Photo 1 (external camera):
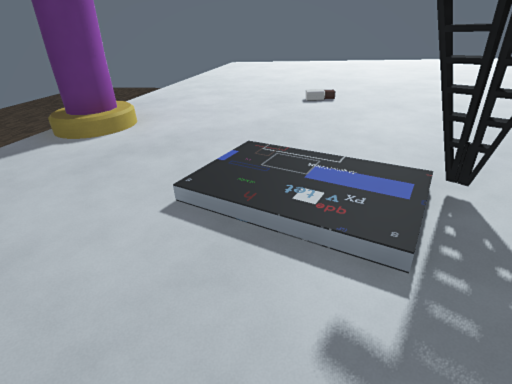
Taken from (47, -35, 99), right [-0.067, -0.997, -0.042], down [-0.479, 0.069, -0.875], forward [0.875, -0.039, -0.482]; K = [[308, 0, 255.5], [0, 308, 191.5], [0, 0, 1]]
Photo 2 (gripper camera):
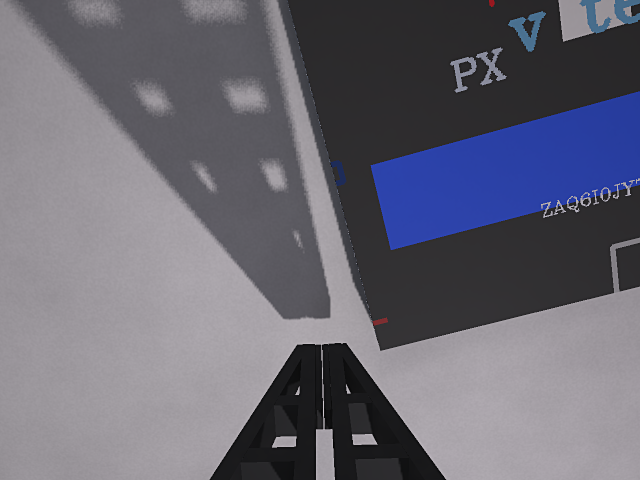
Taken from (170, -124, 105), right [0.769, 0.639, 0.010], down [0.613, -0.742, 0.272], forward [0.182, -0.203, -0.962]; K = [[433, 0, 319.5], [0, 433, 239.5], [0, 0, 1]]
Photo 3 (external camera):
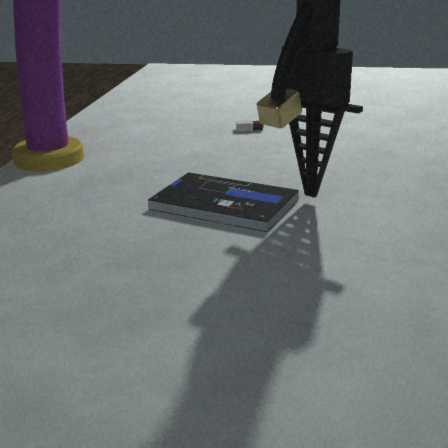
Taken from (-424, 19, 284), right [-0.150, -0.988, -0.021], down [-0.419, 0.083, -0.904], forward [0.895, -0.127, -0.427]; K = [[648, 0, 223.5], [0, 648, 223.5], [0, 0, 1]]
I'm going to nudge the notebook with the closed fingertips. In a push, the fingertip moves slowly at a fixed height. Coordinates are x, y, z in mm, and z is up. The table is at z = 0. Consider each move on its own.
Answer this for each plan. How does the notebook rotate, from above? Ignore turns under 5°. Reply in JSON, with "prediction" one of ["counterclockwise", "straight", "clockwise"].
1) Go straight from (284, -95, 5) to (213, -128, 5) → {"prediction": "clockwise"}
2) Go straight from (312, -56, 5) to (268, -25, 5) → {"prediction": "counterclockwise"}
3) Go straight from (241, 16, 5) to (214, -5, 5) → {"prediction": "counterclockwise"}
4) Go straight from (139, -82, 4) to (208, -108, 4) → {"prediction": "counterclockwise"}
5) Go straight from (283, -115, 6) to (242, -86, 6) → {"prediction": "straight"}
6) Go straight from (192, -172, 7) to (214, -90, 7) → {"prediction": "straight"}
